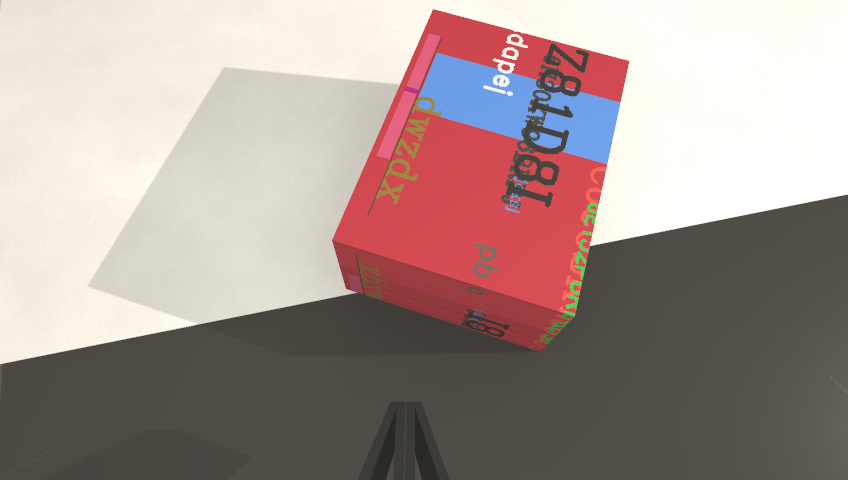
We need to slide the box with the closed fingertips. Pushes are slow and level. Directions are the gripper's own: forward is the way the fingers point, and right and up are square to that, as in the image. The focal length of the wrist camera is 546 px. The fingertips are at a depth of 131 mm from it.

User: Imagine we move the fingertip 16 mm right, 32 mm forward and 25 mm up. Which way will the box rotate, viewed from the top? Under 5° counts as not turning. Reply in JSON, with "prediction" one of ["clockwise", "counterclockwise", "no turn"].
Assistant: {"prediction": "no turn"}
